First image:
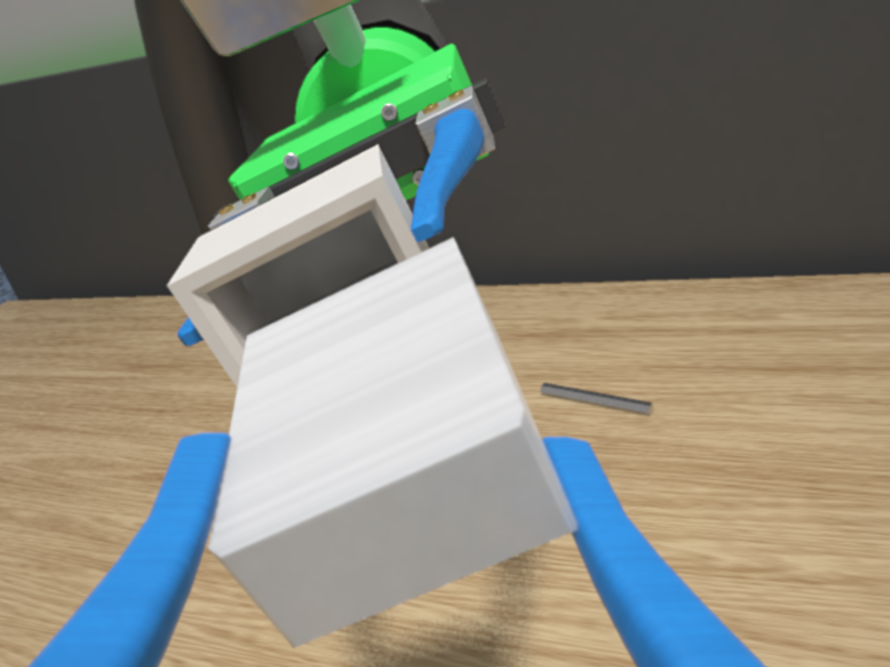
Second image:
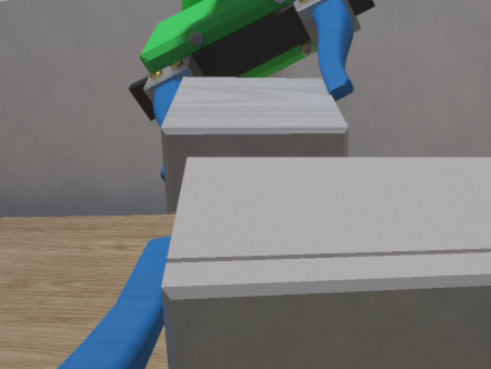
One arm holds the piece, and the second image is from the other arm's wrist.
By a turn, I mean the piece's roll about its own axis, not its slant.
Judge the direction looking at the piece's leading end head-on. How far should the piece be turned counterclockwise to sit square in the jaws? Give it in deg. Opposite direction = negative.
28
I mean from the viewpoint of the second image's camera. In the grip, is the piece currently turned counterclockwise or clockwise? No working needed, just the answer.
clockwise
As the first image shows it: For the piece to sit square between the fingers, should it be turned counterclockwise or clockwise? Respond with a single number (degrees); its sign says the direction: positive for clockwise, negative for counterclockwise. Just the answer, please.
28
